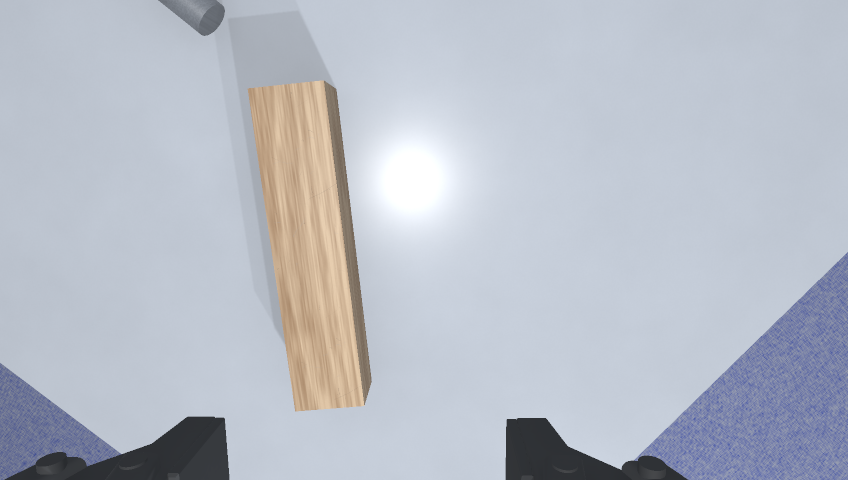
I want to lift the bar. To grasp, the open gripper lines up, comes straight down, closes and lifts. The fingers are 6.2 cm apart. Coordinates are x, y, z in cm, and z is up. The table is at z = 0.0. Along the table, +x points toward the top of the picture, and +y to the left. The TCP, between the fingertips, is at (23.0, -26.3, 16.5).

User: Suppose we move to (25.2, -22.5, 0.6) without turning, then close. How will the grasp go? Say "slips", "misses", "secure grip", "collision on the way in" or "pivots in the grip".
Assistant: secure grip
